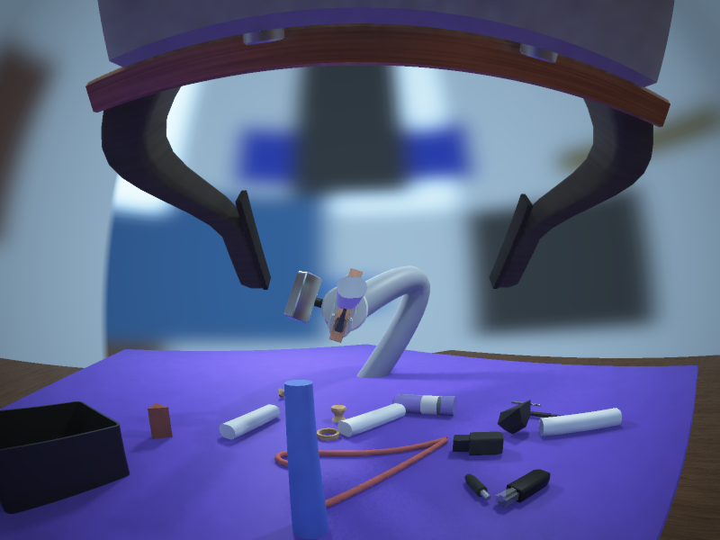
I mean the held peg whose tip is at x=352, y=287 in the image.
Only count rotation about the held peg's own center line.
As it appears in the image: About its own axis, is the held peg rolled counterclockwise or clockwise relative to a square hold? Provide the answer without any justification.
counterclockwise

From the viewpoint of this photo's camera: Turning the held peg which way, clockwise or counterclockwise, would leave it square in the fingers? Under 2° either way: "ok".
clockwise

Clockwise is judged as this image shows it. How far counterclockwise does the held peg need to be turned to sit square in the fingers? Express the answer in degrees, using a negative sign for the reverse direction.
-18
